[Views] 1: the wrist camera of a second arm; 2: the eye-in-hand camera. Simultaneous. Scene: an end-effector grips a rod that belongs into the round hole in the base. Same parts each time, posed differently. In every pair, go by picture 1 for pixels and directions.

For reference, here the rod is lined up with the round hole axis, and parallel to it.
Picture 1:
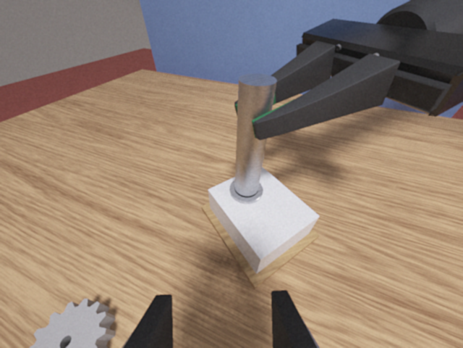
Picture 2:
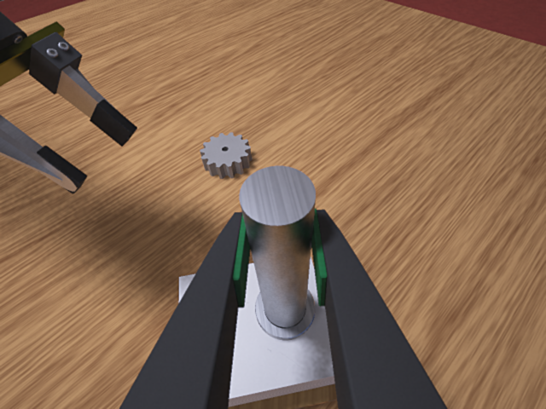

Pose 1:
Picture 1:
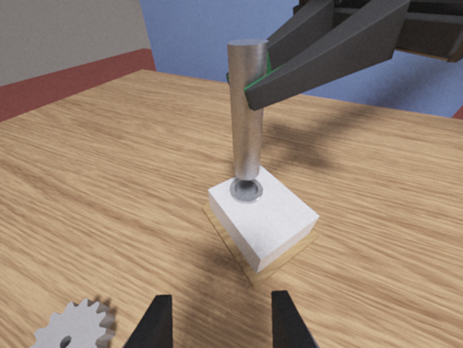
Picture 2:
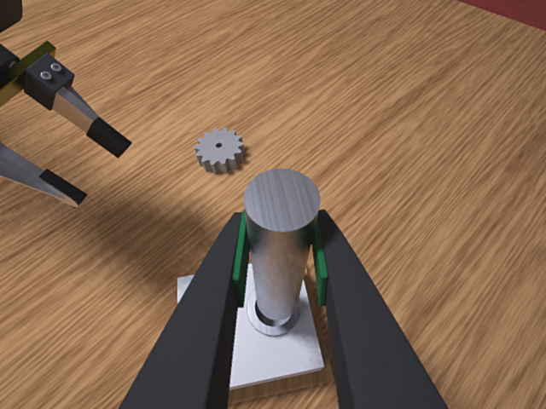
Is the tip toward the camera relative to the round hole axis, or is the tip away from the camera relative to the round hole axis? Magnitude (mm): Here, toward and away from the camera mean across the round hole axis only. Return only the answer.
Away, 3.2 mm
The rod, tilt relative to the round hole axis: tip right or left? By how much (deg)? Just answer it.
Right, 4°
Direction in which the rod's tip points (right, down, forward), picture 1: [0.05, 0.74, 0.67]

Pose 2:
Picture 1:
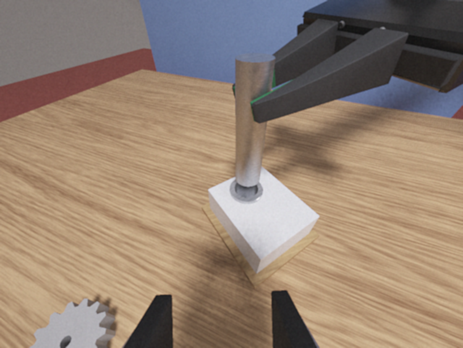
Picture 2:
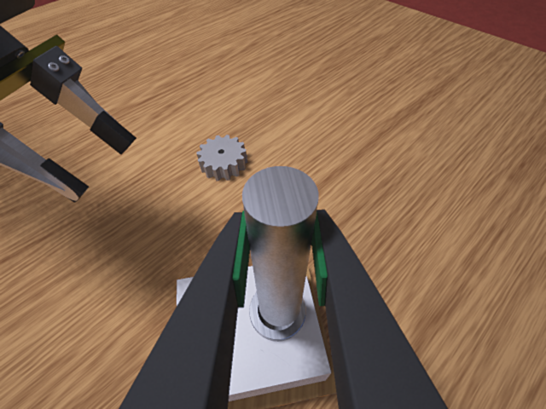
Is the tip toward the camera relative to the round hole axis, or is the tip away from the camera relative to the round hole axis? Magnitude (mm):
Away, 2.4 mm
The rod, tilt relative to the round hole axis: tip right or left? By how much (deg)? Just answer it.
Right, 2°
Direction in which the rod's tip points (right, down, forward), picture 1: [0.02, 0.72, 0.69]
